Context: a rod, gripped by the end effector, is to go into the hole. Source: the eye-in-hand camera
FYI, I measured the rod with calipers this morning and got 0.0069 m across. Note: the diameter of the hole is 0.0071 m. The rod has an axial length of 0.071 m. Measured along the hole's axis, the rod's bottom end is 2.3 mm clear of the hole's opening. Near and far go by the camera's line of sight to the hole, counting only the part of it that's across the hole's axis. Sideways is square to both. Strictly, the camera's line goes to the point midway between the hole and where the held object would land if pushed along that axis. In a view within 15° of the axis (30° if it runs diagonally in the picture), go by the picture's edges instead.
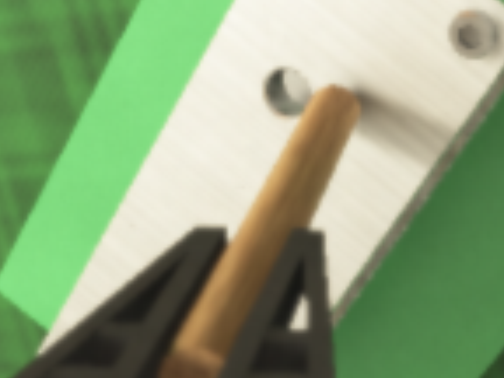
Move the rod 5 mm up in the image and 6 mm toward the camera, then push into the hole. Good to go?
Not yet. That move goes the wrong way. Tilt the rod's back end 9° up in the image and 12° away from the camera, pivoting on its tip. Shift the rod 5 mm up in the image and 6 mm away from the camera. Then slide it straight in.

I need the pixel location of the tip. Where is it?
(334, 108)

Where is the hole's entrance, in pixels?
(287, 94)

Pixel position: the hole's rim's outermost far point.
(270, 107)

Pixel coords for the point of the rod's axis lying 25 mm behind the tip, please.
(298, 180)

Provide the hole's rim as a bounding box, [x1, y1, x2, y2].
[264, 70, 311, 119]

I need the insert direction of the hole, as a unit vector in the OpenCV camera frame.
[0.34, -0.38, 0.86]

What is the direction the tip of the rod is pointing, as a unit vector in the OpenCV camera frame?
[0.07, -0.40, 0.91]

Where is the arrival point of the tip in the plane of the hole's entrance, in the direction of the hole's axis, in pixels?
(342, 103)
